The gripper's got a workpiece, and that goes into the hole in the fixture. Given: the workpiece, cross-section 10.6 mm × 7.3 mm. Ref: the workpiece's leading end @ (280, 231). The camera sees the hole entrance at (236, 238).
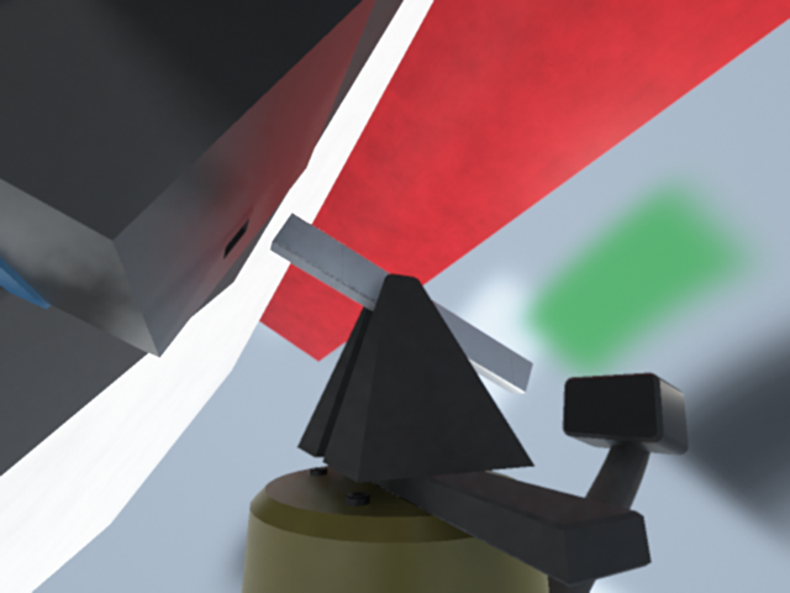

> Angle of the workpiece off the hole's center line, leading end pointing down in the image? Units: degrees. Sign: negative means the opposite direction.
0.8
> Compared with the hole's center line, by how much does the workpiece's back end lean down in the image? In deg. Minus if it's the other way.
-0.8
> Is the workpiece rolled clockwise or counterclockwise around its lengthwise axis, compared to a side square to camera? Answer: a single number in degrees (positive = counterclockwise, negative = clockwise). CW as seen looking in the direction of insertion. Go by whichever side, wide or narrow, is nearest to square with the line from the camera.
-25.0
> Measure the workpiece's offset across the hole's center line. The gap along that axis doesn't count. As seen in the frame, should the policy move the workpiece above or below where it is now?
Below
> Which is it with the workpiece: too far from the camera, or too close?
Too close to the camera, 3.0 mm.
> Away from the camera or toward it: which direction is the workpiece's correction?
Away from the camera.
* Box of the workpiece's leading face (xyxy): [269, 210, 292, 251]
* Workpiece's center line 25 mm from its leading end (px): (359, 279)
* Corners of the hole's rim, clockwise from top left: (250, 216), (246, 231), (223, 260), (225, 247)
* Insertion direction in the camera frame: [-0.82, -0.52, -0.24]
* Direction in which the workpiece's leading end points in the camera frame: [-0.83, -0.51, -0.22]
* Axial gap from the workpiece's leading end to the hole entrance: 8.9 mm
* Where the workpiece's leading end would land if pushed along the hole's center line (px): (250, 212)
